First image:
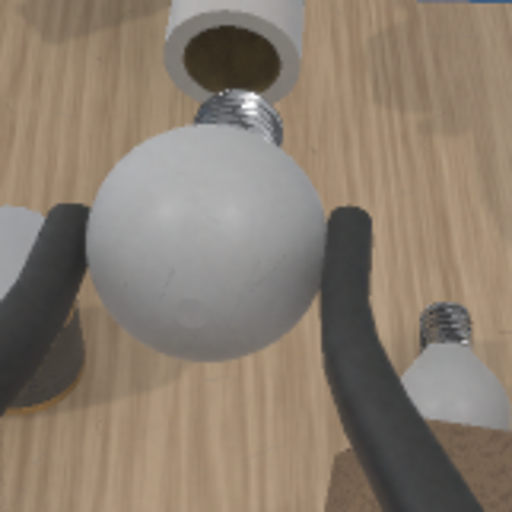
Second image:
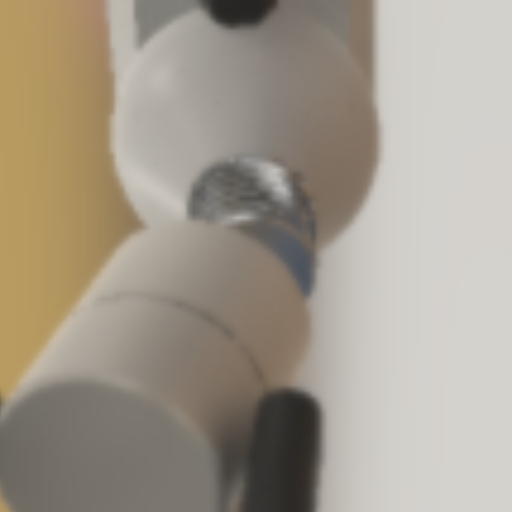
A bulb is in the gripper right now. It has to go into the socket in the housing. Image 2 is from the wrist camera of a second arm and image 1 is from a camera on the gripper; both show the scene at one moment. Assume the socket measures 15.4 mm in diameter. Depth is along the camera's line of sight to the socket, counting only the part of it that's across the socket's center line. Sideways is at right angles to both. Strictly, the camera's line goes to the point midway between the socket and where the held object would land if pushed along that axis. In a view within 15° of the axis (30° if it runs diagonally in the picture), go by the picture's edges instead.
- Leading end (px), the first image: (239,128)
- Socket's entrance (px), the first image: (232,62)
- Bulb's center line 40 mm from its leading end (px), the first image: (200,277)
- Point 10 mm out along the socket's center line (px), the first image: (227,106)
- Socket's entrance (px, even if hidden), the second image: (205,318)
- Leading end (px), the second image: (252,273)
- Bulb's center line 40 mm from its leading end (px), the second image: (246,110)
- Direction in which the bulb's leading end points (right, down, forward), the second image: [0.12, 0.58, -0.80]
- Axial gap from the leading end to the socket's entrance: 14 mm
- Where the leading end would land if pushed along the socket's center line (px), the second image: (214,337)
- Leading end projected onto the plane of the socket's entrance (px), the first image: (245,66)

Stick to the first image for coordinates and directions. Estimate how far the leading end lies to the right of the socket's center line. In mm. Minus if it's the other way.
+2

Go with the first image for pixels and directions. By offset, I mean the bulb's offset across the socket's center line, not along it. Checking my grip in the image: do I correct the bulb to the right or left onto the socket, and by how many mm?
Left, 2 mm

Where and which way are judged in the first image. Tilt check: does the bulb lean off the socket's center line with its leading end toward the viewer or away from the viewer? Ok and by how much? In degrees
Away, 17 deg

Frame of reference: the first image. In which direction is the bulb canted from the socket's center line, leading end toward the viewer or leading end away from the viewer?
Away
